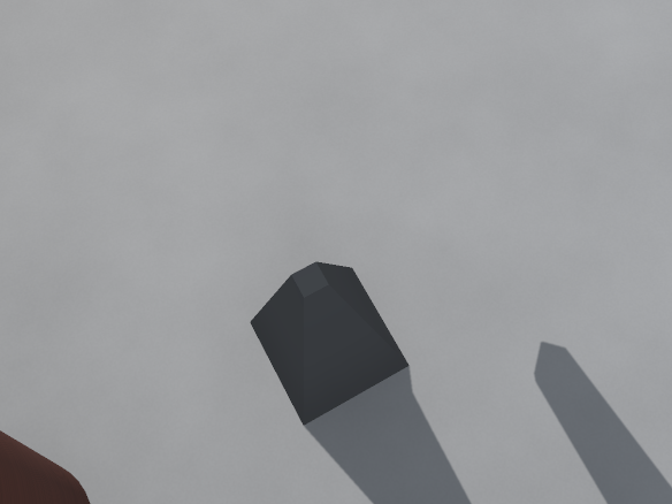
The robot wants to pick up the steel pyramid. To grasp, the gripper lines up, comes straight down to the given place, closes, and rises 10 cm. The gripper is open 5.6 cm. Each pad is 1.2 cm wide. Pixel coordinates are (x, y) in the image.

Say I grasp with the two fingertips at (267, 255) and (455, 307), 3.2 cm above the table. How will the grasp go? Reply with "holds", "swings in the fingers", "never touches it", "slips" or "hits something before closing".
slips
